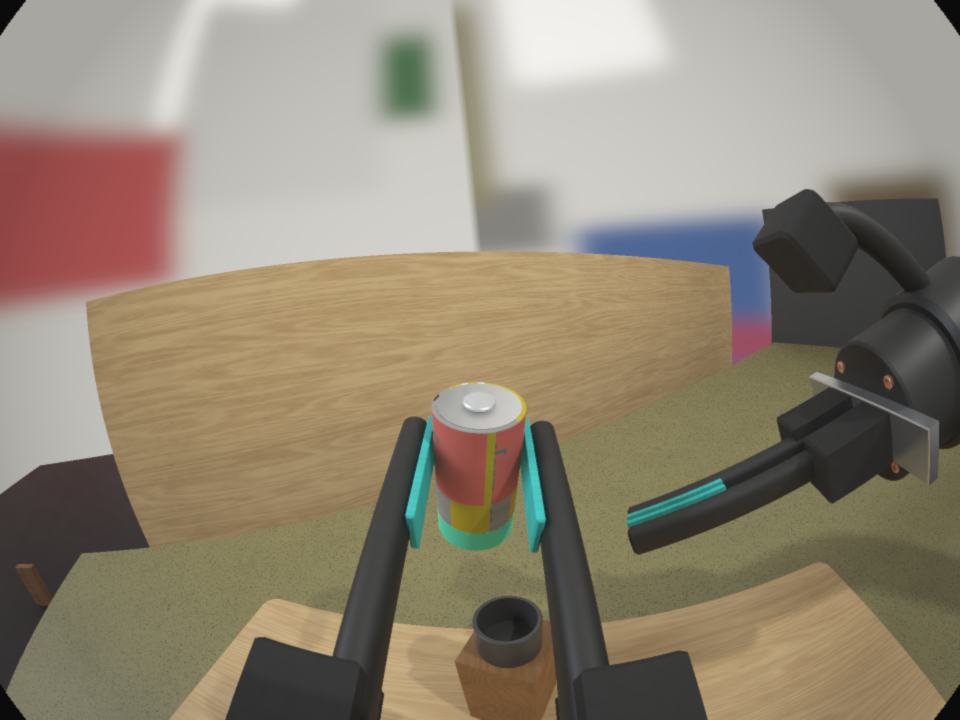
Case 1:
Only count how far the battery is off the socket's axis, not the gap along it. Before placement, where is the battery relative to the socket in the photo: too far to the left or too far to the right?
It's too far to the left.
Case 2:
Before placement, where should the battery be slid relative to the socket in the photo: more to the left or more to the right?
It should be slid more to the right.
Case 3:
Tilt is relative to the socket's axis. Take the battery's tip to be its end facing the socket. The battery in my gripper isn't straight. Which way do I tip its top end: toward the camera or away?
Away from the camera.
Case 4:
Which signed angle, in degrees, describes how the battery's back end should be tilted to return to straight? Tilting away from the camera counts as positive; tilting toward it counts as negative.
+16°
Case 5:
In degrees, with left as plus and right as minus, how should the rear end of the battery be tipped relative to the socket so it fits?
+6°
